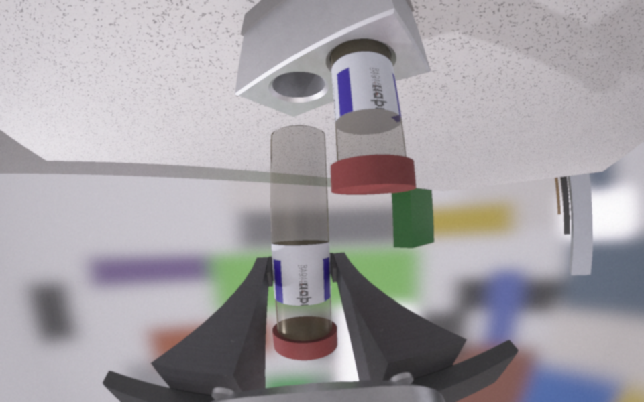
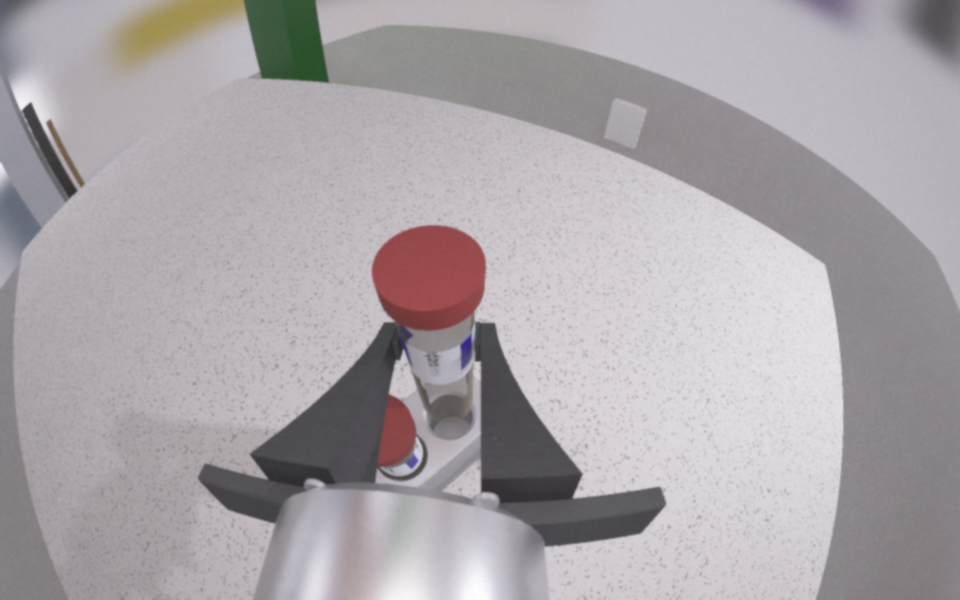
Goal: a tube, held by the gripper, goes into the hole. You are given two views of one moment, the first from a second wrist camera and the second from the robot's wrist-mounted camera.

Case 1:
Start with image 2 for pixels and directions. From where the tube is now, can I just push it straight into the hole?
Yes. It's lined up and straight, so push it straight in.
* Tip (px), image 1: [298, 134]
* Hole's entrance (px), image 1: [298, 88]
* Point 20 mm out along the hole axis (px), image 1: [298, 120]
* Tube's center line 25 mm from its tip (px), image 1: [298, 182]
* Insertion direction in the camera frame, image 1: [-0.03, -1.00, 0.08]
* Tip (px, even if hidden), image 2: [447, 399]
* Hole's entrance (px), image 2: [449, 414]
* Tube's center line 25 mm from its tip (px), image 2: [444, 381]
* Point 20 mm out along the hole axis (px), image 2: [447, 403]
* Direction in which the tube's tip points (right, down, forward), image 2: [-0.03, 0.59, 0.80]
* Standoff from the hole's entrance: 27.6 mm
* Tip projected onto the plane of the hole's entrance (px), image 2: [450, 414]
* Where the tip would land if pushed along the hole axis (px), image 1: [297, 88]
